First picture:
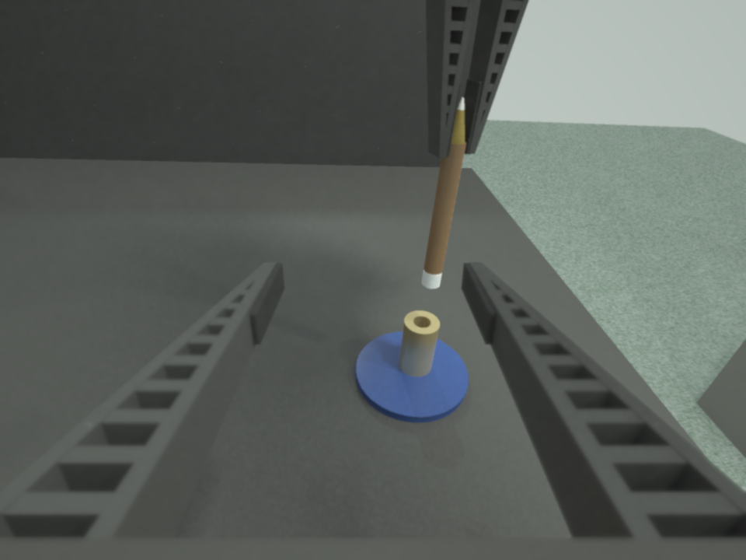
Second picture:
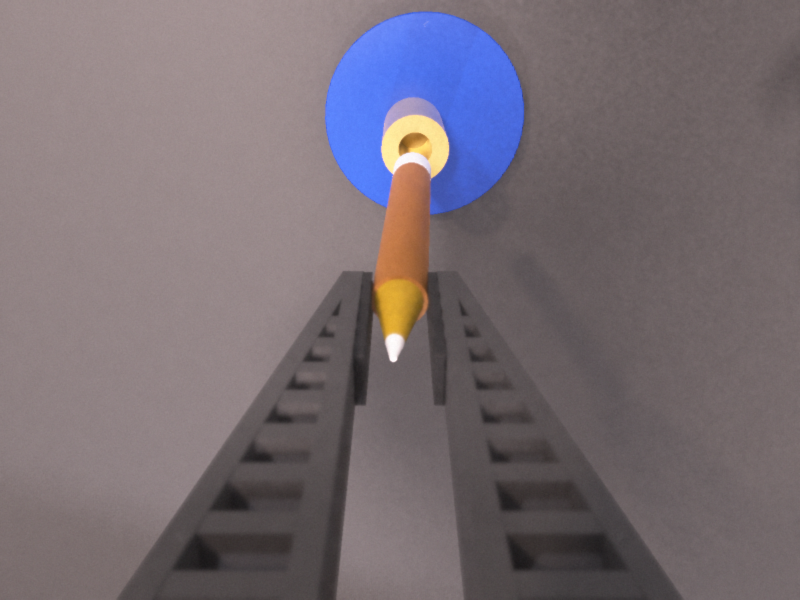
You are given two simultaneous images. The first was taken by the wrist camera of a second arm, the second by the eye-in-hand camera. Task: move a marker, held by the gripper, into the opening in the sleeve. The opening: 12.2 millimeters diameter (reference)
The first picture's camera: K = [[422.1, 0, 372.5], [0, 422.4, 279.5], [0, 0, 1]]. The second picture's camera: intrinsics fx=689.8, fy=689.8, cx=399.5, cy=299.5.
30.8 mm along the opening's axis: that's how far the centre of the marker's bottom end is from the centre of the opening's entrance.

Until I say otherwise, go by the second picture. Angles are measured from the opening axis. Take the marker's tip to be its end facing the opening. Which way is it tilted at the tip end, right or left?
right
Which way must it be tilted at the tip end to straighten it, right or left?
left
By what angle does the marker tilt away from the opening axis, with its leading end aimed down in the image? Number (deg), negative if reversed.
-3
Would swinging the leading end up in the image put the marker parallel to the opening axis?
No
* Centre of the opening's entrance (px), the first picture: [422, 321]
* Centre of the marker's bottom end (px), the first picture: [430, 285]
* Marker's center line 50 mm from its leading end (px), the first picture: [443, 212]
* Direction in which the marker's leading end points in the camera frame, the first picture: [-0.08, 0.85, 0.52]
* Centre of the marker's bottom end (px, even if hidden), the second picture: [412, 169]
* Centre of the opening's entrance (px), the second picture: [415, 149]
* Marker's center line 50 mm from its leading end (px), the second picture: [406, 228]
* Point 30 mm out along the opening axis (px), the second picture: [417, 170]
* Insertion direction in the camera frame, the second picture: [0.00, -0.42, 0.91]
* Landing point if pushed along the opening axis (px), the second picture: [411, 148]
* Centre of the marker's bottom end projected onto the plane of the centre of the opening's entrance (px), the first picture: [424, 321]
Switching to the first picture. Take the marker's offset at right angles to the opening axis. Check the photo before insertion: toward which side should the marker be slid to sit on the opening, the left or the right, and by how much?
The left, 1.3 mm
